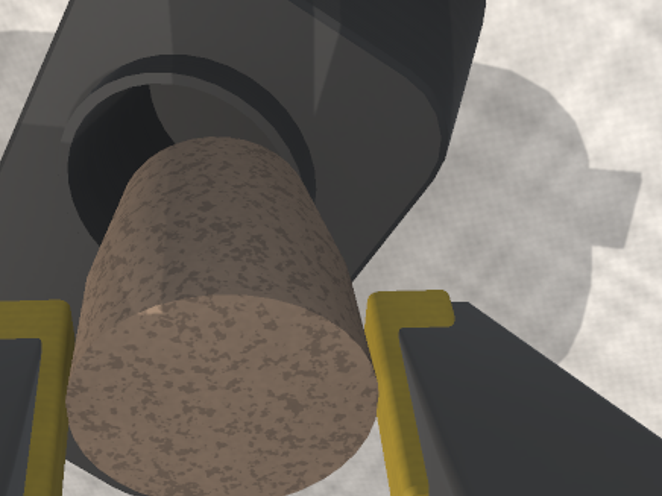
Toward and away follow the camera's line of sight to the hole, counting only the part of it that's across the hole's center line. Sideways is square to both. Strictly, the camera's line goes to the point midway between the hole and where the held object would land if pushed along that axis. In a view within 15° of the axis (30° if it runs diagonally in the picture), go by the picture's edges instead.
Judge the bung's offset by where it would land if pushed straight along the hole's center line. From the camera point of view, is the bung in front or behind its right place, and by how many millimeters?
In front, 4.8 mm
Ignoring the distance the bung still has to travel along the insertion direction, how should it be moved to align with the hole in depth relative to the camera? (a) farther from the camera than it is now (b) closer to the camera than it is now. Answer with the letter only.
a
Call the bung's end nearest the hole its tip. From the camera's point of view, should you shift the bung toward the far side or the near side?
The far side
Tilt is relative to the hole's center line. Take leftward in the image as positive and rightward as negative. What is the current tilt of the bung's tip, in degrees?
19°
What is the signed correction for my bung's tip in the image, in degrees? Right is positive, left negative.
19°
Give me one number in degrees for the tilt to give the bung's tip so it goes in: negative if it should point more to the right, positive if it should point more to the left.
-19°
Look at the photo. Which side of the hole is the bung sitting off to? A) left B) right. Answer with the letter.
B
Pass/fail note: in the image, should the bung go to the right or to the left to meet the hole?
To the left
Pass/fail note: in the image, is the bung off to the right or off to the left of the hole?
Off to the right
